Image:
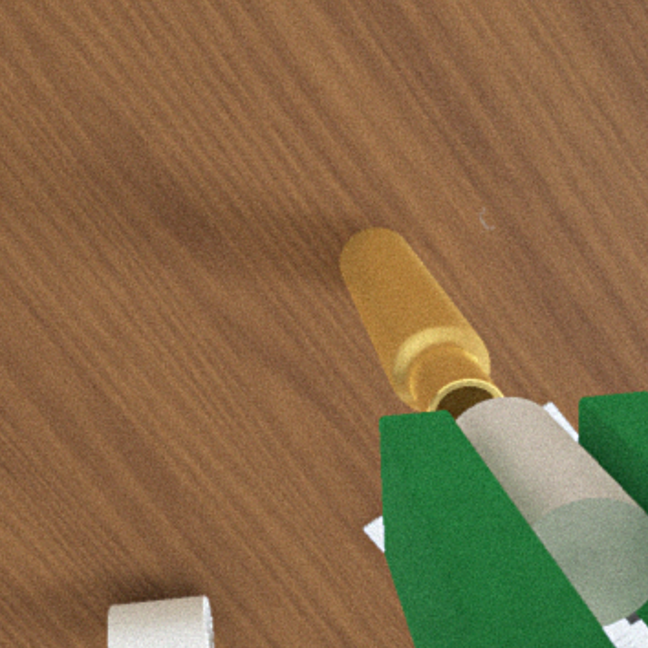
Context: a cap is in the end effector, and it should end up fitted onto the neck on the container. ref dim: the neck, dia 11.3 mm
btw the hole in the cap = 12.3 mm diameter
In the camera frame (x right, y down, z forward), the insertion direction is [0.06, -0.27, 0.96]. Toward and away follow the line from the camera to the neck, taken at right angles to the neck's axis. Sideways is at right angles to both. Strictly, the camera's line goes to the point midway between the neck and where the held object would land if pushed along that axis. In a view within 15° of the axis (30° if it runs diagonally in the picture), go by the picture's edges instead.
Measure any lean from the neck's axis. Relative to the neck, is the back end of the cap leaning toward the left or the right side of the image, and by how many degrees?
Toward the right side, 3 degrees
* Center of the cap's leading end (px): [500, 452]
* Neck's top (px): [467, 416]
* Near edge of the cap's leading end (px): [472, 405]
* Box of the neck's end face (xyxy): [427, 379, 508, 451]
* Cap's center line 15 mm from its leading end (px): [550, 516]
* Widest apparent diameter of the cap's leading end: 124 px
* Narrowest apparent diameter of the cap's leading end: 107 px
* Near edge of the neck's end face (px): [448, 384]
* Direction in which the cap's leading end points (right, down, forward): [-0.01, -0.26, 0.97]
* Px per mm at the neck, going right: 7.2
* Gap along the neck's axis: 11 mm
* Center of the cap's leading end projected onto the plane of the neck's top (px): [476, 412]
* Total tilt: 4 deg
